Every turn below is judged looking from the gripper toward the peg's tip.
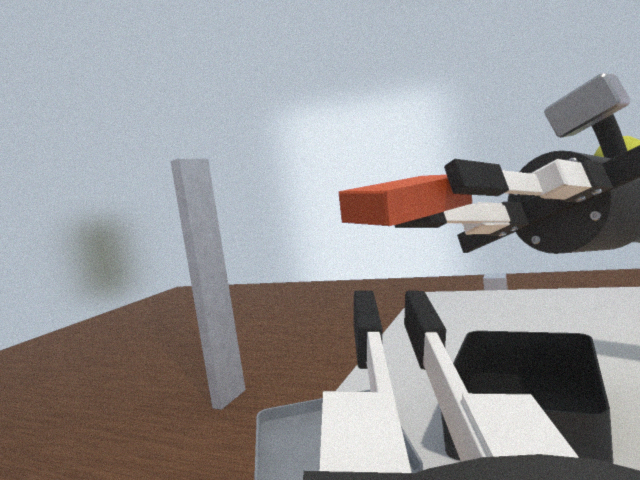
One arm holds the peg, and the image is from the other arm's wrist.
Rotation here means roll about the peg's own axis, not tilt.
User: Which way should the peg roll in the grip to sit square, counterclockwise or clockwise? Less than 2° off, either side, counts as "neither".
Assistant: Clockwise
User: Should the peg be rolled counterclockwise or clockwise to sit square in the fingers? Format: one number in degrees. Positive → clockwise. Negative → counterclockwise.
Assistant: 26
